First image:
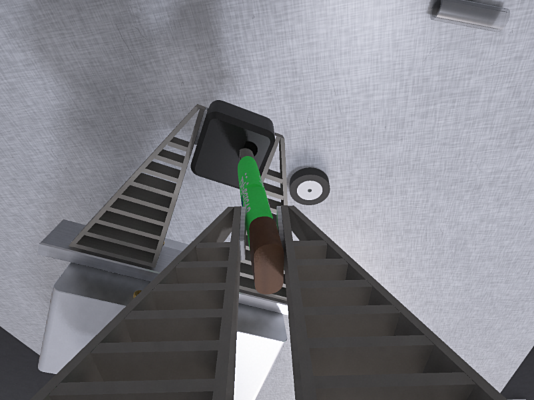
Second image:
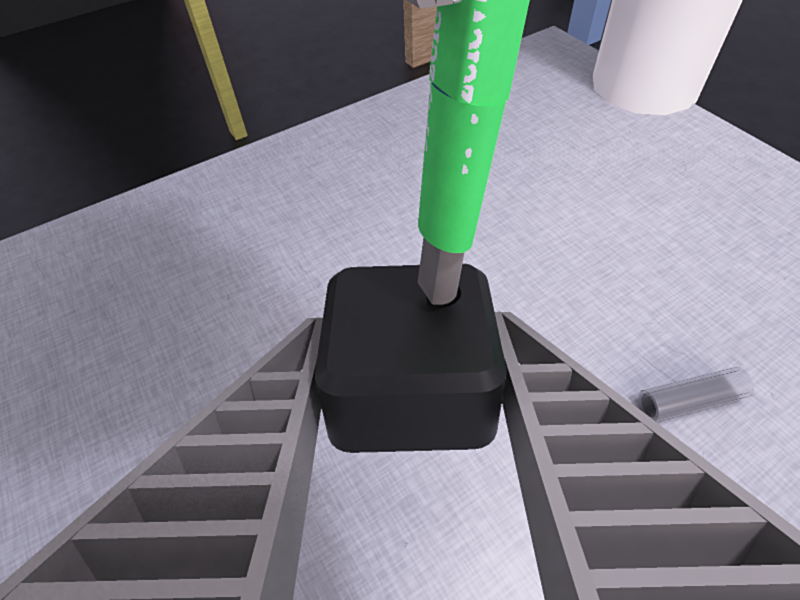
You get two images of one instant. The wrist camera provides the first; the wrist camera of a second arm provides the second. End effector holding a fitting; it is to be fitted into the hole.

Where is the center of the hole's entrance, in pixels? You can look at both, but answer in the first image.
(248, 149)
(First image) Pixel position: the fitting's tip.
(244, 155)
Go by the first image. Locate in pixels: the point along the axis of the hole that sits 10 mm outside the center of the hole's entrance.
(248, 161)
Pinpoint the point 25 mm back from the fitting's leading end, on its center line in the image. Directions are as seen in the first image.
(252, 190)
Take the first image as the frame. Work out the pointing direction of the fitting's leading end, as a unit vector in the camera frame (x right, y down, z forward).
[-0.15, -0.54, 0.83]
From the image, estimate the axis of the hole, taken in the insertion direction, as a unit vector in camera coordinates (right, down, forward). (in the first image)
[-0.03, -0.54, 0.84]
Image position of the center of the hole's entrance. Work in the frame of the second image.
(439, 292)
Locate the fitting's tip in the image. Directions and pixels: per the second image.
(435, 291)
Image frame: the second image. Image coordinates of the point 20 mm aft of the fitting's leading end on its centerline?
(454, 172)
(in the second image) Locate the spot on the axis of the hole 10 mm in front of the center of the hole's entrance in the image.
(440, 241)
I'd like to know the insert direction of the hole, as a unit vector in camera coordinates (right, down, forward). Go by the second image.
[0.03, 0.74, 0.67]
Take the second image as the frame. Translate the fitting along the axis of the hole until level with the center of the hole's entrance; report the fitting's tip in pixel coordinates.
(435, 301)
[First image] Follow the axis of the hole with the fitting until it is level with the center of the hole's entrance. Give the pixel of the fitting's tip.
(244, 153)
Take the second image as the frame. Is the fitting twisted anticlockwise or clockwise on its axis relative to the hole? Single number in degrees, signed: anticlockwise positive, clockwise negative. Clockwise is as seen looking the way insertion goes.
+22.0
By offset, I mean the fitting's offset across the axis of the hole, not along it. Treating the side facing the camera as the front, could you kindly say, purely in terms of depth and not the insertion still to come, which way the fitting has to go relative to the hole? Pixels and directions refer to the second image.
Toward the back
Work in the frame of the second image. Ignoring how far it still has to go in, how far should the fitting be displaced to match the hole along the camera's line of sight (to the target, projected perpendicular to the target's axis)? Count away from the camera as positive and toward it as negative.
+2.0 mm
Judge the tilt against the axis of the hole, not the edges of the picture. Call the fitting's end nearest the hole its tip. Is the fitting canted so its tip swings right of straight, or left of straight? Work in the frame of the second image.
Left
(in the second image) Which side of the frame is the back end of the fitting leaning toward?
Right
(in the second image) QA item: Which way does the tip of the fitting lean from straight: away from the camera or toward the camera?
The tip leans 2.3° toward the camera.
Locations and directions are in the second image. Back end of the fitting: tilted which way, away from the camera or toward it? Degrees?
Away from the camera, 2.3°
